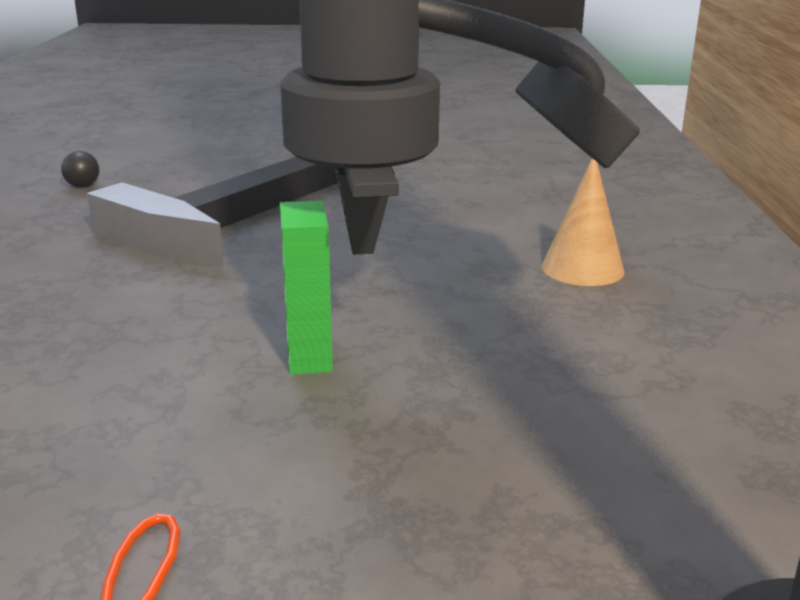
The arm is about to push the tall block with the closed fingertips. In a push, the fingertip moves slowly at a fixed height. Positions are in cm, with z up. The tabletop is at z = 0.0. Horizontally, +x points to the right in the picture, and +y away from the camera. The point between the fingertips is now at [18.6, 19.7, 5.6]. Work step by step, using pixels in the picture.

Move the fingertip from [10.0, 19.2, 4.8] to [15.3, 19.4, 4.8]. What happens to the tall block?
Center of mass: [306, 287]
Path: [187, 269] to [295, 269]
The push is 4.8 cm up, and the edge of the base is 1.1 cm past the center of mass.
Tipping takes table friction over about 0.2, and most tables have more.
Answer: It starts to tip over.
